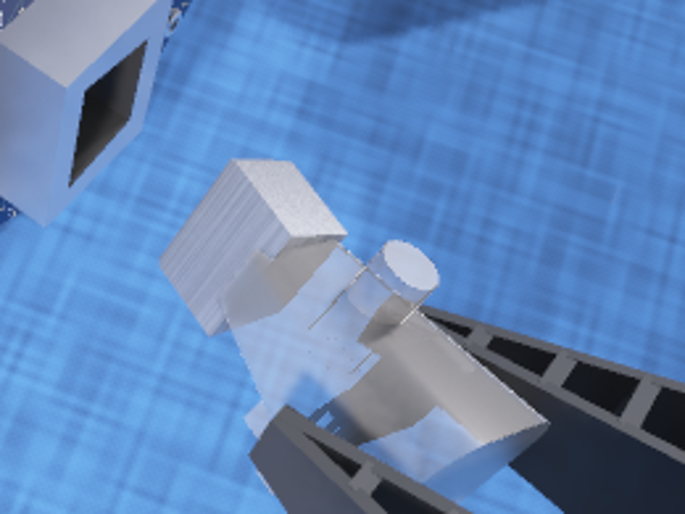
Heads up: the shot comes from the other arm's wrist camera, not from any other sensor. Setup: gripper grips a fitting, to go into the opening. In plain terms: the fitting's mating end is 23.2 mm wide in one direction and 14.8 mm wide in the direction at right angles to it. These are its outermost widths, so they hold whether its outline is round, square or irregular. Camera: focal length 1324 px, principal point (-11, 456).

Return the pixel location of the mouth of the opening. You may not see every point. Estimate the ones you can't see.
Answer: (107, 111)

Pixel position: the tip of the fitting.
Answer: (225, 205)

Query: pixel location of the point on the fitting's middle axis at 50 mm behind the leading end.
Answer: (416, 463)

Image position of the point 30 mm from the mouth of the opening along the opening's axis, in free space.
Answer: (259, 215)

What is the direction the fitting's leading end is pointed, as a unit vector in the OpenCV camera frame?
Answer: [-0.48, -0.80, 0.35]

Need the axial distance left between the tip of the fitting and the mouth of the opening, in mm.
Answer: 24.8 mm

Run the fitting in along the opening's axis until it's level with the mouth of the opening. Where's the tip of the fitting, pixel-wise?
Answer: (100, 119)

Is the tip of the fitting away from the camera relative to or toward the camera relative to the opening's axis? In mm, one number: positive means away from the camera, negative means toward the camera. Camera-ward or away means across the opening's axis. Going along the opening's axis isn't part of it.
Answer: -1.1

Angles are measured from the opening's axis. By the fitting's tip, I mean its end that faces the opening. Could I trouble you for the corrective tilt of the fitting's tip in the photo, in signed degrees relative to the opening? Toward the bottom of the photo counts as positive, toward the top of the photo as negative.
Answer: +17°

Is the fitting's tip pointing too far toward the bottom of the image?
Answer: No

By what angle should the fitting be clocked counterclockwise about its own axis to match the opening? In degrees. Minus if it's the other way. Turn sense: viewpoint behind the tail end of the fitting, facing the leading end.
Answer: +24

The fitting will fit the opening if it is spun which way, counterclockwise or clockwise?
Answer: counterclockwise

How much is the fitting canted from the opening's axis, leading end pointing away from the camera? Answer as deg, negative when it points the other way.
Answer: +13

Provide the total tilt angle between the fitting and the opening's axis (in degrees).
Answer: 21 degrees
